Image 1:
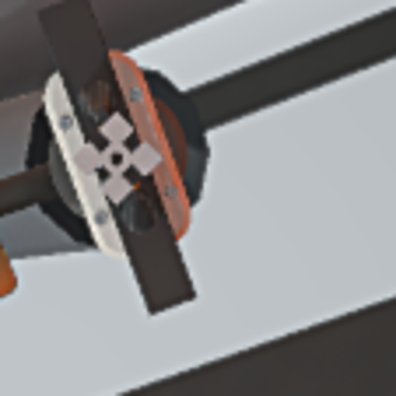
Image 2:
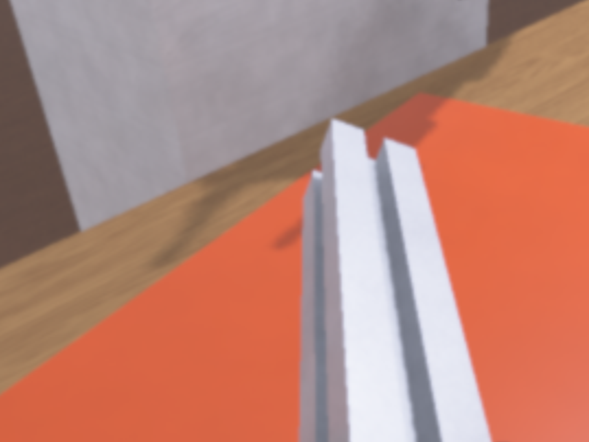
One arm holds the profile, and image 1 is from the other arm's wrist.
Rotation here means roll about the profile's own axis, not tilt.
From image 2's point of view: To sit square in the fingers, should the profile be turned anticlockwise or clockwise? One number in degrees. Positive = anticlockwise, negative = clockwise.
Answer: +24
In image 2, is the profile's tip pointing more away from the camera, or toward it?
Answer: Away
